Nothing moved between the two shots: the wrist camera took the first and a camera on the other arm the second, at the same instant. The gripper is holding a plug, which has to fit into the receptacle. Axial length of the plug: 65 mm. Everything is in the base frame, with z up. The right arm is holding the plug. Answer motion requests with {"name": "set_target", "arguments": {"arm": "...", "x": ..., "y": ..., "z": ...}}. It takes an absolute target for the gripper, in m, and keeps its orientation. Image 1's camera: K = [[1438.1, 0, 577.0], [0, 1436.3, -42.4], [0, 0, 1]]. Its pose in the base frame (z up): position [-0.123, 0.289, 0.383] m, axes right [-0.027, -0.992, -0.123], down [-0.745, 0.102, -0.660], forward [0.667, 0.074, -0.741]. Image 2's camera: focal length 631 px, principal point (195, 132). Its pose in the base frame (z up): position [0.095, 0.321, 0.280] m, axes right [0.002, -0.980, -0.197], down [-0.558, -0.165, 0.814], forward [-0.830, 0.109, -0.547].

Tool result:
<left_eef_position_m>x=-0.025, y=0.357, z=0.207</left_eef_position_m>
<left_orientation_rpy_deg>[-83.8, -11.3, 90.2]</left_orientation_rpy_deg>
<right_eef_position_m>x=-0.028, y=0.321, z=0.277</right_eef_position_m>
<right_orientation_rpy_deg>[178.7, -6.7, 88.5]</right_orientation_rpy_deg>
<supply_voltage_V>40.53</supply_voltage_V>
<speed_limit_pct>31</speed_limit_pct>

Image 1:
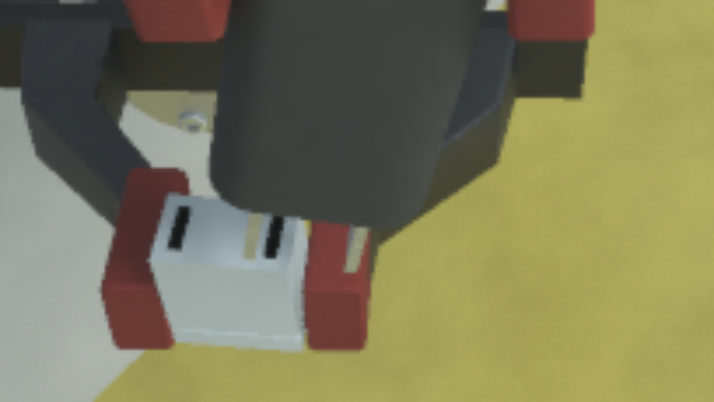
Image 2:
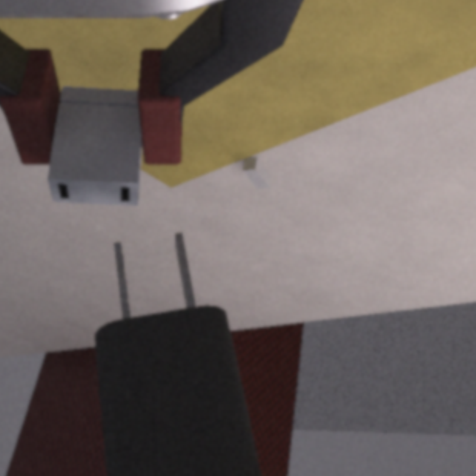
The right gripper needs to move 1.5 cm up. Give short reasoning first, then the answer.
Now at x=-0.028, y=0.321, z=0.277
Move by x=0.000, y=0.000, z=0.015
x: -0.028 + 0.000 = -0.028
y: 0.321 + 0.000 = 0.321
z: 0.277 + 0.015 = 0.292
So: {"name": "set_target", "arguments": {"arm": "right", "x": -0.028, "y": 0.321, "z": 0.292}}
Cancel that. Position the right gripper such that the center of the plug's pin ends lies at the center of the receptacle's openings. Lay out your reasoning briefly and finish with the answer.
Now at x=-0.028, y=0.321, z=0.277
Move by x=0.007, y=0.013, z=-0.006
x: -0.028 + 0.007 = -0.021
y: 0.321 + 0.013 = 0.334
z: 0.277 - 0.006 = 0.271
So: {"name": "set_target", "arguments": {"arm": "right", "x": -0.021, "y": 0.334, "z": 0.271}}
